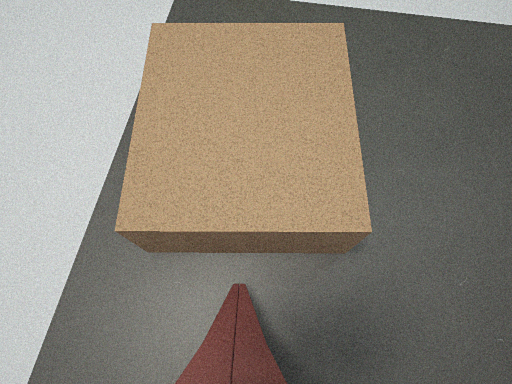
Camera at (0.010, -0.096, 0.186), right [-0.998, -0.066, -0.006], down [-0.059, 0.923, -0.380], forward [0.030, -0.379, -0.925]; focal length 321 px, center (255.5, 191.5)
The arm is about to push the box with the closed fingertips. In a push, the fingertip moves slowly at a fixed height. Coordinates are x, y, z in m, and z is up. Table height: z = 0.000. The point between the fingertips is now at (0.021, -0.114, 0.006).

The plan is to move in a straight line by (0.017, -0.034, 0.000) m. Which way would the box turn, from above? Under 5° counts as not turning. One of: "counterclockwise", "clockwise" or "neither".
clockwise

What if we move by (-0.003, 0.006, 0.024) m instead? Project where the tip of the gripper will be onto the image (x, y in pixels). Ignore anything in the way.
(242, 294)

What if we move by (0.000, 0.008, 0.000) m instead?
(238, 302)
